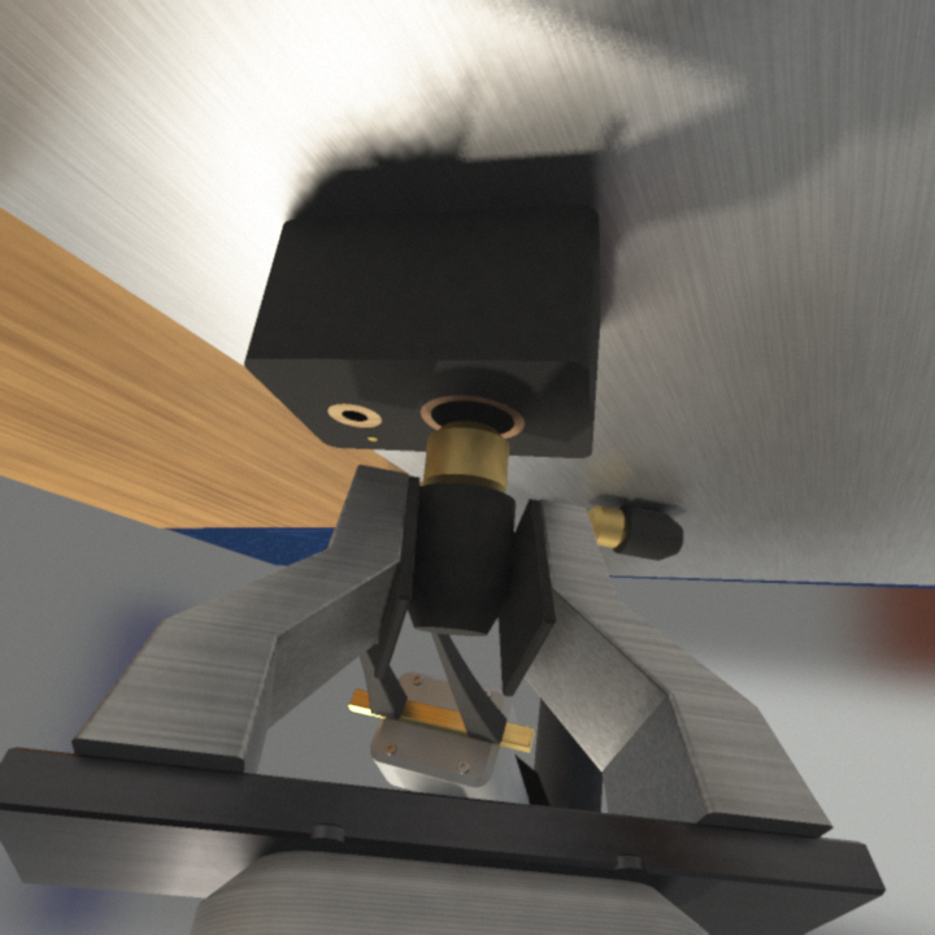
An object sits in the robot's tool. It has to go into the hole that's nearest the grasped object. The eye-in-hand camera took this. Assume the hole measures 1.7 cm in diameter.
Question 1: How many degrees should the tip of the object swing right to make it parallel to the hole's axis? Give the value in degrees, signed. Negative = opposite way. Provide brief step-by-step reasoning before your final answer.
Tip at [469, 432]
30 mm back along its center line: [455, 582]
If it were straight, that would be at [449, 581]
The difference has a component of 6.0 px right
At about 5.42 px/mm, that's 6.0 / 5.42 = 1.1 mm
Its tail end leans asin(1.1 / 30) = 2° that way, so its tip points left
=> 2
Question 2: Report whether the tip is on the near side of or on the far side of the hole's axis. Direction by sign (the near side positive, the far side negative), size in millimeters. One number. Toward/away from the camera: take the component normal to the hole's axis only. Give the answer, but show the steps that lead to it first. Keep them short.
Tip at [469, 432], hole at [472, 419]
Gap along the axis ≈ 2.6 mm
Pushed straight in, it lands at [471, 421]
Its miss has a component of 1.8 px to the far side
Scale that way ≈ 2.04 px/mm
Offset = 1.8 / 2.04 = 0.9 mm
=> -0.9
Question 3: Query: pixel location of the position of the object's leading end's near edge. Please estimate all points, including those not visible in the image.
[471, 421]
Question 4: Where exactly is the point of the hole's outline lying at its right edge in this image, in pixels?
[514, 425]
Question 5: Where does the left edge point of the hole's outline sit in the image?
[430, 413]
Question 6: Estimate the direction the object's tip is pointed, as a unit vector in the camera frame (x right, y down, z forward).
[0.09, -0.94, 0.33]
